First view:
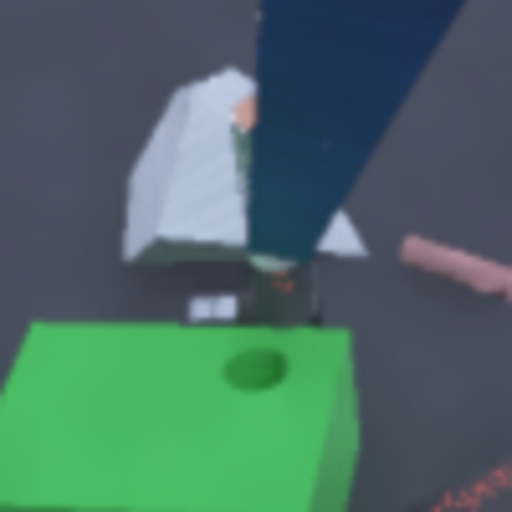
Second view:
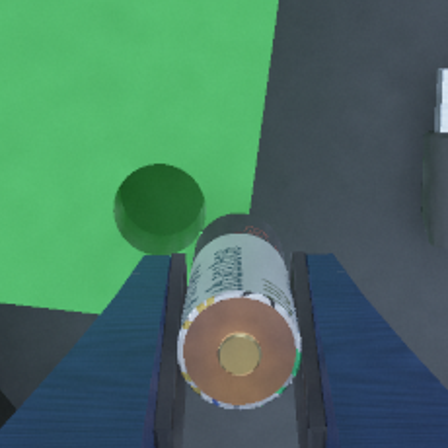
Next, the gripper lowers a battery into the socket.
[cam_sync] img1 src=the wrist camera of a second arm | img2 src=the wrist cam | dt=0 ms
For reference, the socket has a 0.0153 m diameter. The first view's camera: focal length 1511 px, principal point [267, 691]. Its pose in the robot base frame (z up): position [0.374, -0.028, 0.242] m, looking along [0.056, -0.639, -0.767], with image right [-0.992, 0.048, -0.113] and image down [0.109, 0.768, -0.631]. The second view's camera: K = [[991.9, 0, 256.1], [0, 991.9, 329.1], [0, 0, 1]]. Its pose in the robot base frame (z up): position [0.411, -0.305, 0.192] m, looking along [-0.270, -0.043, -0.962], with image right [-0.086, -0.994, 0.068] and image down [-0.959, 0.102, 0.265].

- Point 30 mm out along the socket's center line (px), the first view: [239, 254]
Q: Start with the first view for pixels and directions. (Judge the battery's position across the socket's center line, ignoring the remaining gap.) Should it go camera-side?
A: Yes.
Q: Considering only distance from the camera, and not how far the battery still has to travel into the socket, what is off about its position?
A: It is too far from the camera
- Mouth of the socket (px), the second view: [159, 210]
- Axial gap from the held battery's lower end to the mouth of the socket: 6 mm
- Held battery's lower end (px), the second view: [238, 256]
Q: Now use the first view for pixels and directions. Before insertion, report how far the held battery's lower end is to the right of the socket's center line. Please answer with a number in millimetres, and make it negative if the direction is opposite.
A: 8
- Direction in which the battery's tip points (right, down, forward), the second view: [-0.02, -0.29, 0.96]
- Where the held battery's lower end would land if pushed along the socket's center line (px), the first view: [288, 331]
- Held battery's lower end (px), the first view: [285, 310]
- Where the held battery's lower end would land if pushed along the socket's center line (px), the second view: [236, 249]
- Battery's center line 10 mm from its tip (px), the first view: [281, 274]
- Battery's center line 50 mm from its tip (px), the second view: [239, 352]
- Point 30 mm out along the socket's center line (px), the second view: [154, 243]
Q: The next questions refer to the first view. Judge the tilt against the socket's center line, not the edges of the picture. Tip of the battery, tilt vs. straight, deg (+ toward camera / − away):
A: -3°
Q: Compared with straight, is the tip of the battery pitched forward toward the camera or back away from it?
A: The tip is pitched back away from the camera.
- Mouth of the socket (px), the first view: [256, 369]
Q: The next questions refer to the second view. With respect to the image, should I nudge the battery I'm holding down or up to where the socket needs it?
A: up
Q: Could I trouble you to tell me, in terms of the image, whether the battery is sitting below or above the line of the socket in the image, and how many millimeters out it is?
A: Below, 7 mm
